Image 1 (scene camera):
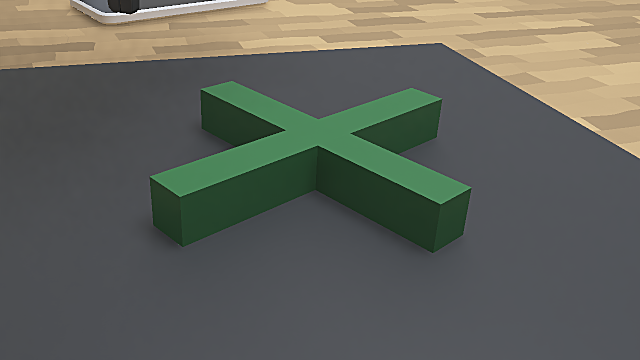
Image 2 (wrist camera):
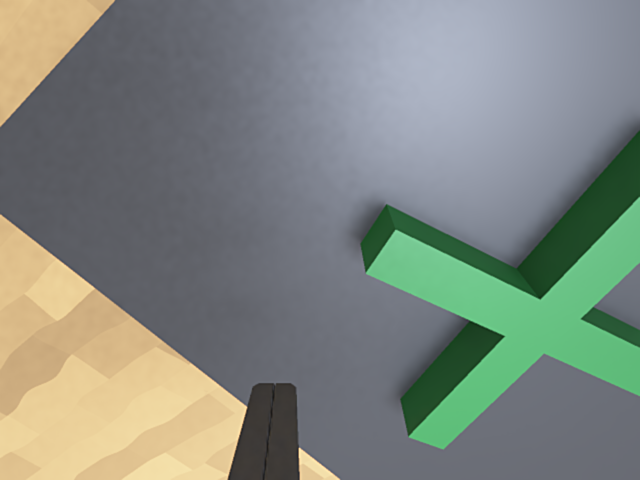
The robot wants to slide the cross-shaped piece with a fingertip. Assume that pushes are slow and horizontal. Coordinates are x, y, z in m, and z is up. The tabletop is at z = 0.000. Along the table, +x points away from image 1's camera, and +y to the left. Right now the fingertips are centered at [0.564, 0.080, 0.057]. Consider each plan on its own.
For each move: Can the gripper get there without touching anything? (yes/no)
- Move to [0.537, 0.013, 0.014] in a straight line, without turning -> no
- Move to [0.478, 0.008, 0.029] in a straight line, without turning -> yes
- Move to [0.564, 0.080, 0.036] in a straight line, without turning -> yes
